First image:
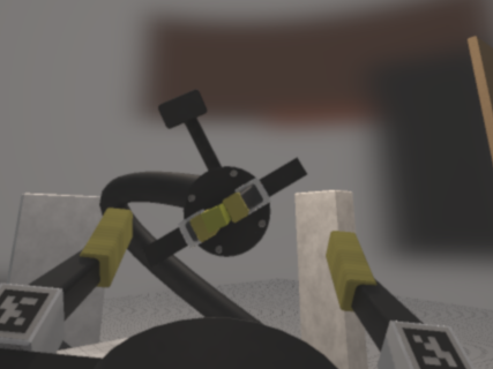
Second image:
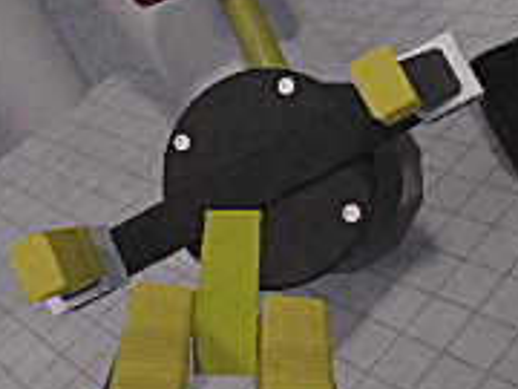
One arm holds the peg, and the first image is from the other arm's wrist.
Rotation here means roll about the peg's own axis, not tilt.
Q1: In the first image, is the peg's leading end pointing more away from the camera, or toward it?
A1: Toward
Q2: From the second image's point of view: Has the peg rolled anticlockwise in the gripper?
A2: Yes
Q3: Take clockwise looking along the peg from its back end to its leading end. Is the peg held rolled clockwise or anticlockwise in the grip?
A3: Anticlockwise
